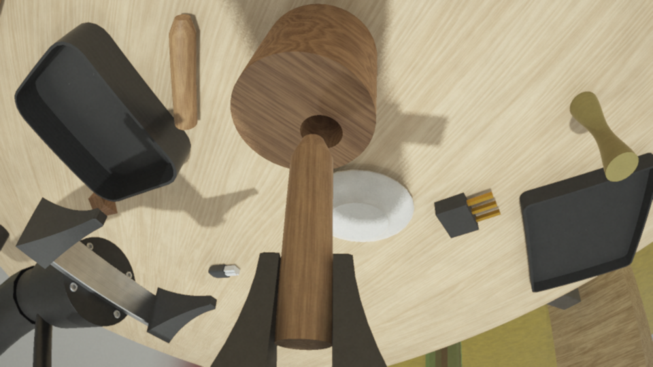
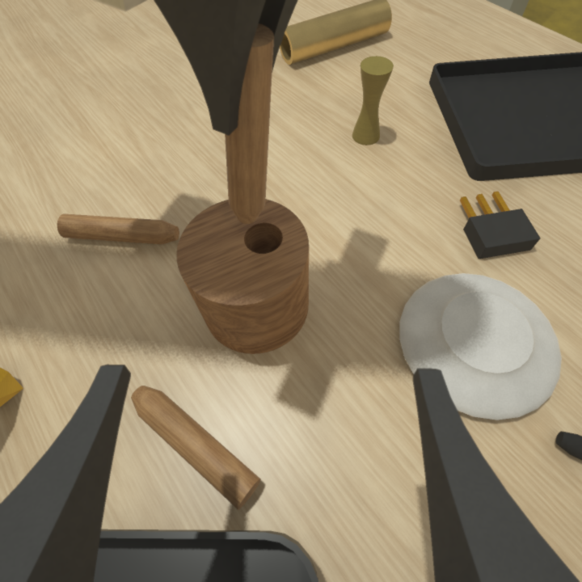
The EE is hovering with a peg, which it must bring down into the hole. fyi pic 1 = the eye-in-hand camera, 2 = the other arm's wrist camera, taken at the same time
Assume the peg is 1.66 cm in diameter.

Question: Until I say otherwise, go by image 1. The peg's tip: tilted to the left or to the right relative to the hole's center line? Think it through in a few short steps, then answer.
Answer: Tip at (312,142)
50 mm back along its center line: (307,253)
If it were straight, that would be at (289,246)
The difference has a component of 19.3 px to the right
At about 3.15 px/mm, that's 19.3 / 3.15 = 6.1 mm
Its rear end leans asin(6.1 / 50) = 7° that way, so its tip points to the left
Final answer: Left
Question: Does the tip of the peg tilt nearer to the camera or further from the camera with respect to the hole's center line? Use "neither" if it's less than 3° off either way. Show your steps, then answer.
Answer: If it were straight, the peg would be seen about 41° from end-on
It's seen about 45° from end-on
Its rear end leans 45 - 41 = 4° further from the camera, so its tip points nearer to the camera
Final answer: Nearer
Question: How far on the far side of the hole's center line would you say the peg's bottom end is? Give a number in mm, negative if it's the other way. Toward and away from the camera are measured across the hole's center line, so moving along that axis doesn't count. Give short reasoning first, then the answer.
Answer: Image 1: tip at (312,142), hole at (321,132)
Image 2: tip at (247,216), hole at (263,237)
Let g be the gap along the axis, d the offset away from image 1's camera, and s the offset to the right in image 1
s ≈ -2.6 mm
In image 1 it looks 4.7 mm out along the axis: 0.64 g + 0.77 d + 0.01 s = 4.7
In image 2 it looks 10.9 mm out along the axis: 0.61 g - 0.56 d + 0.56 s = 10.9
Solving: g = 14.7 mm, d = -6.1 mm
Final answer: -6.1
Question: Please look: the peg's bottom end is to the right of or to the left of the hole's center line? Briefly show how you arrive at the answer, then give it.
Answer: Tip at (312,142), hole at (321,132)
Gap along the axis ≈ 14.7 mm
Pushed straight in, it lands at (317,120)
Its miss has a component of 5.9 px to the left
Scale that way ≈ 2.25 px/mm
Offset = 5.9 / 2.25 = 2.6 mm
Final answer: Left
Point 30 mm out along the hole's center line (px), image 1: (311,180)
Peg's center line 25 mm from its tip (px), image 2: (247,174)
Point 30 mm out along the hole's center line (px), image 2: (256,195)
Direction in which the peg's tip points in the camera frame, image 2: [-0.10, 0.56, 0.83]
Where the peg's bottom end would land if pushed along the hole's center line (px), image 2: (250,235)
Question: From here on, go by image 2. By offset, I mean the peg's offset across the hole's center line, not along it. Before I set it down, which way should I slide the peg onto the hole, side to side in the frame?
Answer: Right
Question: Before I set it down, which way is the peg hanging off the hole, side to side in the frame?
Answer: Left
